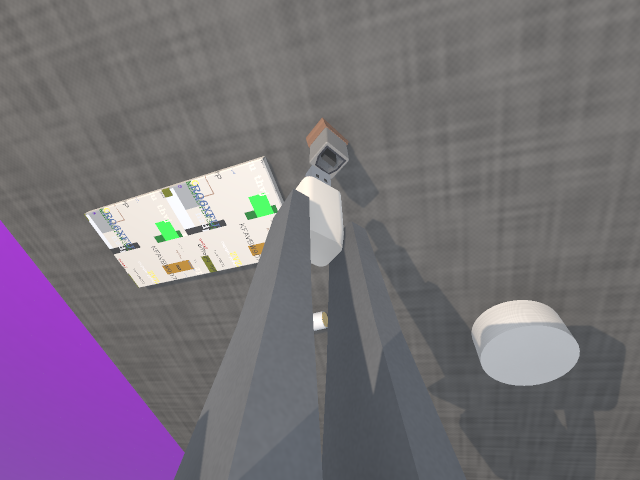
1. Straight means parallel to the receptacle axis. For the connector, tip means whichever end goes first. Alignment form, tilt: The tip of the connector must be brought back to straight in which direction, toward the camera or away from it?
The tip must be brought back 6° away from the camera.

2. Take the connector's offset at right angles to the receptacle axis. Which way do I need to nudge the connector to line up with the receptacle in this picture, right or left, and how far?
Right, 5.1 mm

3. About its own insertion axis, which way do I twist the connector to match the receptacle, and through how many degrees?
Clockwise, through 6 degrees.

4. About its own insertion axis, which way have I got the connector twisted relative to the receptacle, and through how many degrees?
Counterclockwise, through 6 degrees.

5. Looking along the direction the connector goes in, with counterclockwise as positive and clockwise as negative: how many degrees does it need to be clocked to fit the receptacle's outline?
-6°
